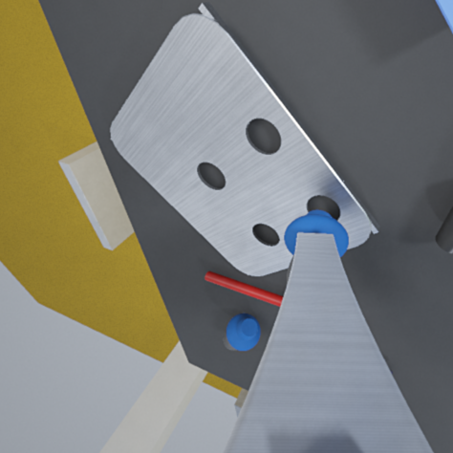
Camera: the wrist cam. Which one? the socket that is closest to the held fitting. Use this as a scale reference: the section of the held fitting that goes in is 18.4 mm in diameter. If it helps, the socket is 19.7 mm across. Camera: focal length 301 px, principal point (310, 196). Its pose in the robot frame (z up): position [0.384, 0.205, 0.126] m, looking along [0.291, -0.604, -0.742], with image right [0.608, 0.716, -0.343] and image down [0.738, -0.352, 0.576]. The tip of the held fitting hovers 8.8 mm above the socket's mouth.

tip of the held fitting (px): (318, 220)
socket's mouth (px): (323, 210)
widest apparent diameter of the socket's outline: 36 px
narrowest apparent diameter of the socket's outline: 26 px
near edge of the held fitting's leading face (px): (323, 210)
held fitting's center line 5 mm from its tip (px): (317, 227)
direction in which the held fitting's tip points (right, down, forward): [0.09, -0.63, 0.77]
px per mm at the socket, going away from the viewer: 1.4
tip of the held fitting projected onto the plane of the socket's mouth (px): (323, 210)
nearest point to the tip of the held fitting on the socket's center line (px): (317, 220)
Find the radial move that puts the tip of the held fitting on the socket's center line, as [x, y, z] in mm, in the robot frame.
[-0.2, -0.1, 0.0]
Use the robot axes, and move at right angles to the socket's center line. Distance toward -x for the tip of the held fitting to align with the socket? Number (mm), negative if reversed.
0
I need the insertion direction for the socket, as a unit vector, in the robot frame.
[0.00, 0.00, -1.00]
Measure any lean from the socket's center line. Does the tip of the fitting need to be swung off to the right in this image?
Yes.
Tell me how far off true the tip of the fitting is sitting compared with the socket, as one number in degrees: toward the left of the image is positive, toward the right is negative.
14°
